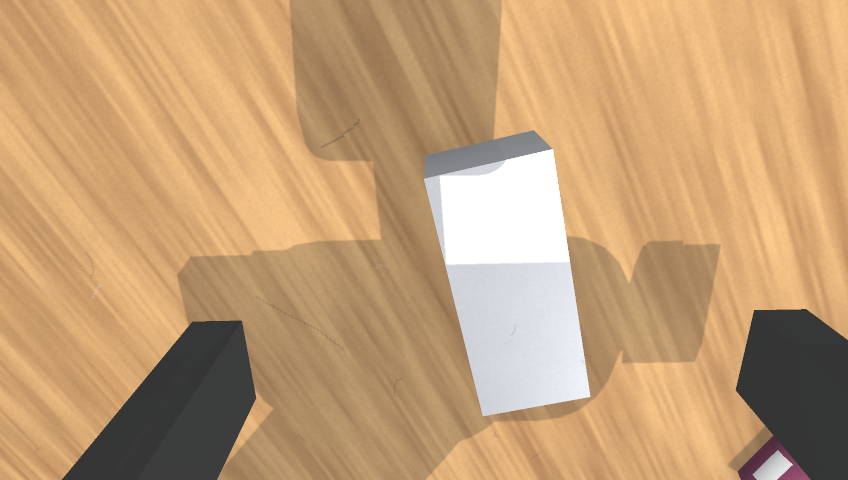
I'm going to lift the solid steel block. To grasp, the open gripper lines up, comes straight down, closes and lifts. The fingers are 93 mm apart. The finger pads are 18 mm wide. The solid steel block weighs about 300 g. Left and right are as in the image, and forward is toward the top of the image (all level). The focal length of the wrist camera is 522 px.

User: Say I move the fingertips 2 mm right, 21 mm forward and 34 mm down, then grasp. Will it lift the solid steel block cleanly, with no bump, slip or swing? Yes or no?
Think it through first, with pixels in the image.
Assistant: Open fingertips: (293, 198) and (690, 187)
Their height above the table: 10 mm
Way in: clear.
The fingers overlap it by 12 mm from their tips.
Width at the pads: 30 mm
Once gripped, the pads press on it head-on.
Weight: about 300 g
Center of mass: (507, 276), 23 mm horizontally from the middle of where it's gripped
The pads can hold that.
Answer: Yes

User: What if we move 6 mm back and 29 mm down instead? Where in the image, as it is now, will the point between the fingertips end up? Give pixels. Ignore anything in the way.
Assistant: (479, 306)

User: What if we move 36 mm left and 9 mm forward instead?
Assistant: (302, 310)

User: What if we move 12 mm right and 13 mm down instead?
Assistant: (541, 317)

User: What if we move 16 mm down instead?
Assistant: (485, 310)

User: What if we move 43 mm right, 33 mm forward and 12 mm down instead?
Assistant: (727, 169)
